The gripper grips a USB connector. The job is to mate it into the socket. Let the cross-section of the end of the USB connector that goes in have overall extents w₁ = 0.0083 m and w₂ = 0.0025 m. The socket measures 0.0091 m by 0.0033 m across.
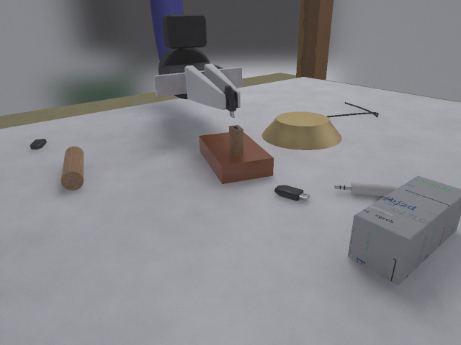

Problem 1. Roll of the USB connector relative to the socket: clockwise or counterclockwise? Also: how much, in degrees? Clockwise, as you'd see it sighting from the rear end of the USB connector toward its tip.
Hard to tell from this view: probably between 17° clockwise and 36° counterclockwise. I'd look again from closer, or from another side.

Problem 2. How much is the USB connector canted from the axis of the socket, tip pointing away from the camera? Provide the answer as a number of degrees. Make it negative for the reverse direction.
3

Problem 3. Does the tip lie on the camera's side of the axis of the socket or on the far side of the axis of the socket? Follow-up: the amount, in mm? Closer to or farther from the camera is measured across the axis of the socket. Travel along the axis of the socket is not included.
Can't tell exactly from this view: somewhere between 2.0 mm to the camera's side and 11.0 mm to the far side. I'd look again from closer, or from another side.

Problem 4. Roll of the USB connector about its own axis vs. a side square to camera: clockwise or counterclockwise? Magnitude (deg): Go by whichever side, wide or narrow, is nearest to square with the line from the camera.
Can't tell exactly from this view: probably between 6° clockwise and 48° counterclockwise. A closer look or another angle would help.

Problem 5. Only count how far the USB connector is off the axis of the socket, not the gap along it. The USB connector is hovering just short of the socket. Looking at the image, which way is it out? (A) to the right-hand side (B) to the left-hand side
B

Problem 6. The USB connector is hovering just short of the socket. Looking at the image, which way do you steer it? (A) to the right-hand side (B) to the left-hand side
A

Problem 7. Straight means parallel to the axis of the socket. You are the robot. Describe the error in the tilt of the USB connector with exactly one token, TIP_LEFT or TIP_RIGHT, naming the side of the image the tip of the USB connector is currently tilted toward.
TIP_RIGHT

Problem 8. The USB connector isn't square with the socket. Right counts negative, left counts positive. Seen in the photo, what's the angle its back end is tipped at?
7°

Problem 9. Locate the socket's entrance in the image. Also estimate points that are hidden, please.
(236,127)

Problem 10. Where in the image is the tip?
(232,116)

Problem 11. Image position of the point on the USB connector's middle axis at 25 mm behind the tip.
(228,90)

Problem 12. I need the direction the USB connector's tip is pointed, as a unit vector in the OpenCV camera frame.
[0.14, 0.88, 0.46]

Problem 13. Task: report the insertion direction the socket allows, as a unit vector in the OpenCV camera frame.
[0.02, 0.91, 0.42]

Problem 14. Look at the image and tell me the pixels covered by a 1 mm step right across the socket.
1.1

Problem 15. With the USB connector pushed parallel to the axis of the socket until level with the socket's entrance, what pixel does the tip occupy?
(232,125)

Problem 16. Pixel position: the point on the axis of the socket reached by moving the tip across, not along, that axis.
(235,119)
